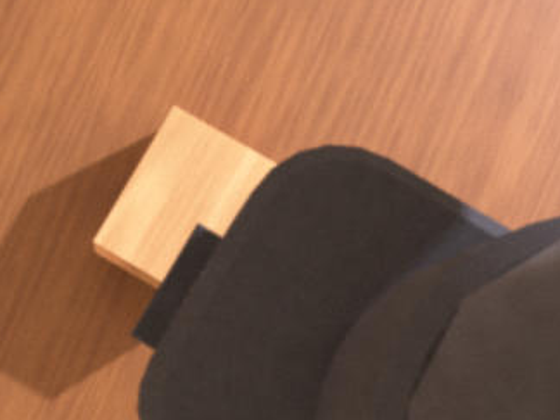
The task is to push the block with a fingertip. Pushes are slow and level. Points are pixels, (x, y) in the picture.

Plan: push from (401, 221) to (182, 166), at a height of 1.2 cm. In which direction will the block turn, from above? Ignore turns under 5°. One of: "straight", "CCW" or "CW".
CCW
